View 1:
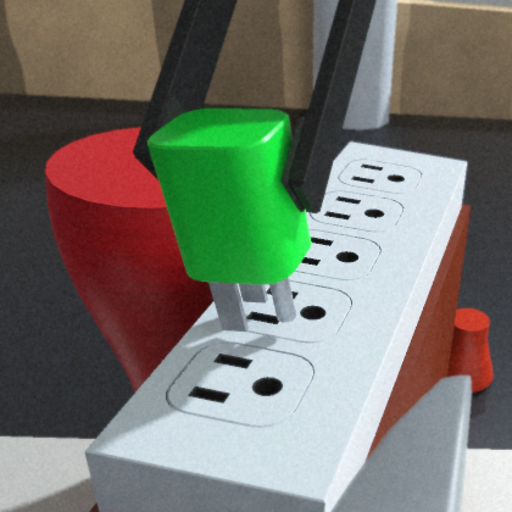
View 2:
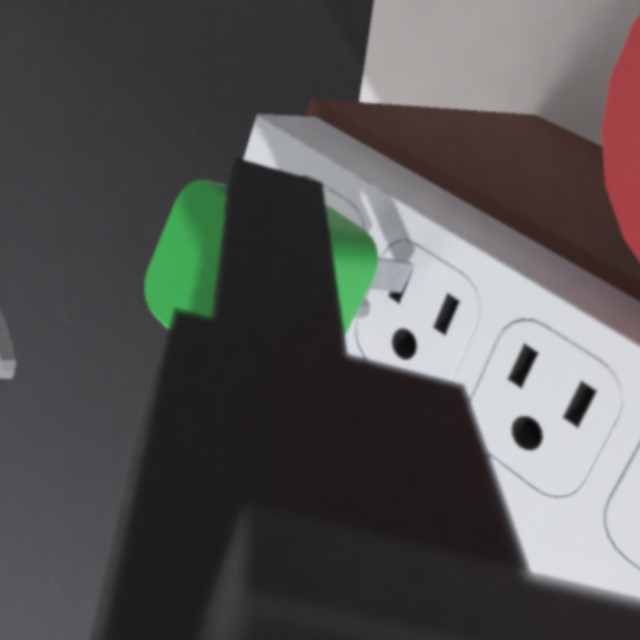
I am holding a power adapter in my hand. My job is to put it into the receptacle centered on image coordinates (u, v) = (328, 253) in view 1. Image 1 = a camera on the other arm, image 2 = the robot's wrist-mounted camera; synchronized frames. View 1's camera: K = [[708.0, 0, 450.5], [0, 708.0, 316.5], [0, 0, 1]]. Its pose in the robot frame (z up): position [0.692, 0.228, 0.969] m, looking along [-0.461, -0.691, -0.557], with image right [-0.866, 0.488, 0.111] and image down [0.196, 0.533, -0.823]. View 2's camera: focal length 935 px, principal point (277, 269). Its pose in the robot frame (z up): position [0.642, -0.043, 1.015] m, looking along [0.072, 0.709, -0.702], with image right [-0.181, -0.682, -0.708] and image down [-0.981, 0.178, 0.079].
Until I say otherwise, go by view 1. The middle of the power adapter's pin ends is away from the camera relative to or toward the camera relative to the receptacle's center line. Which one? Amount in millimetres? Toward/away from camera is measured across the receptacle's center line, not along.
toward, 38.2 mm

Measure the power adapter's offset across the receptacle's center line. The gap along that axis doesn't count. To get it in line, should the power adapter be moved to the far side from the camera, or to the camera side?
To the far side from the camera, 38.2 mm.

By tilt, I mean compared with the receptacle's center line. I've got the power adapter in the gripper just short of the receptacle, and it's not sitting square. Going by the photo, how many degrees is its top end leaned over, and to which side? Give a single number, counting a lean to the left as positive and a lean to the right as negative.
9°

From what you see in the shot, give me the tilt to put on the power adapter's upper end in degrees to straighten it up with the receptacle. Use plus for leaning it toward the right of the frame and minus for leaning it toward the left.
9°
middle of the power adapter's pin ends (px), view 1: (265, 316)
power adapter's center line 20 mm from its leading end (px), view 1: (248, 247)
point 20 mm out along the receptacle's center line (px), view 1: (329, 192)
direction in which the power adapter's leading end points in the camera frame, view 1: [0.04, 0.82, 0.58]
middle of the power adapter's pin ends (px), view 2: (374, 283)
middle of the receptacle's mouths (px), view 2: (539, 407)
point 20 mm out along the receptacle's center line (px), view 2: (479, 429)
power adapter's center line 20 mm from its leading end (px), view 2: (311, 277)
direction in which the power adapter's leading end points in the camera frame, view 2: [0.68, 0.07, 0.73]
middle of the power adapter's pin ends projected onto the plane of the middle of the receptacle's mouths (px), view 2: (384, 282)
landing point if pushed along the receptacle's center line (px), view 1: (265, 327)

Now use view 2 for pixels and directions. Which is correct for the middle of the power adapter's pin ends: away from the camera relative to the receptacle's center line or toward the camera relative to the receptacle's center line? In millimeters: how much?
away, 28.5 mm

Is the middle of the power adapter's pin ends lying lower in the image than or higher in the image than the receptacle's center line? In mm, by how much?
higher, 30.8 mm

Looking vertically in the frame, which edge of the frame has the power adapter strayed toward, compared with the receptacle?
The top edge
